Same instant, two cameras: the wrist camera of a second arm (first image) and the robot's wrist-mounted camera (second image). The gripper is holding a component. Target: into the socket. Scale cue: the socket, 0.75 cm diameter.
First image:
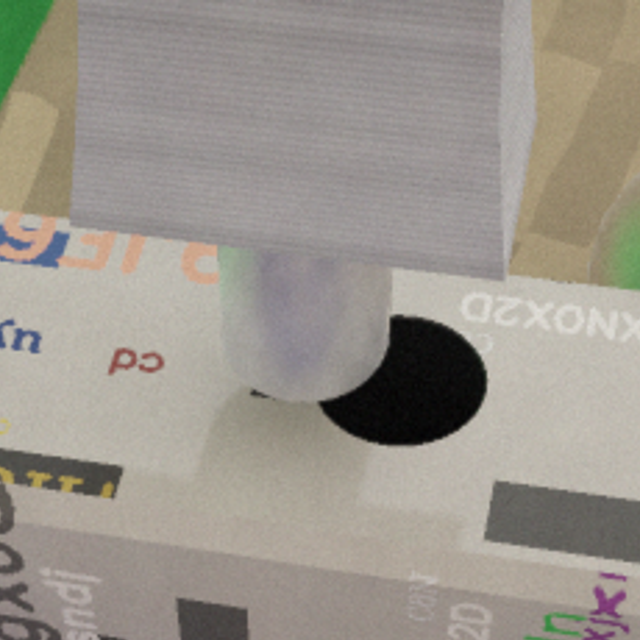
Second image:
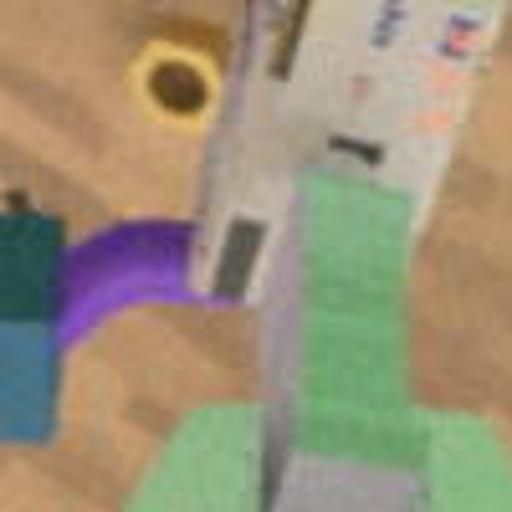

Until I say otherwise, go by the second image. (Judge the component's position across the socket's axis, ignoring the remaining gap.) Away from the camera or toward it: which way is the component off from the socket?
toward
